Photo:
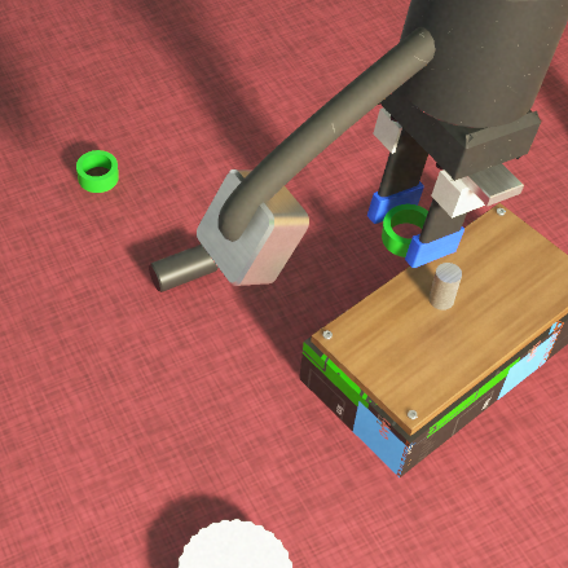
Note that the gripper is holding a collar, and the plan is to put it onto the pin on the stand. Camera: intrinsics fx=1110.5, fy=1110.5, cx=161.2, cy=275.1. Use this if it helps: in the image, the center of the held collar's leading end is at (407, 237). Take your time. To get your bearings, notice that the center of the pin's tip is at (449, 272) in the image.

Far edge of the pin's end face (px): (451, 263)
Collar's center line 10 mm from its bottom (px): (409, 225)
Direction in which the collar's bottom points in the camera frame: [0.09, 0.58, 0.81]
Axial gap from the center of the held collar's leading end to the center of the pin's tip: 0.73 cm
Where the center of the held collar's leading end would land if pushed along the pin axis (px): (405, 246)
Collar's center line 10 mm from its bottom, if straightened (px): (410, 224)
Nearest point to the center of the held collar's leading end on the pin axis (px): (451, 263)
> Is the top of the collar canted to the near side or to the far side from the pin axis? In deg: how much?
Near side, 2.4°
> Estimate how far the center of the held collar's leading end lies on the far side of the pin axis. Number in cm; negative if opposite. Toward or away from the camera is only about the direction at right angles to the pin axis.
0.96
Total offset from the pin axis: 2.56 cm
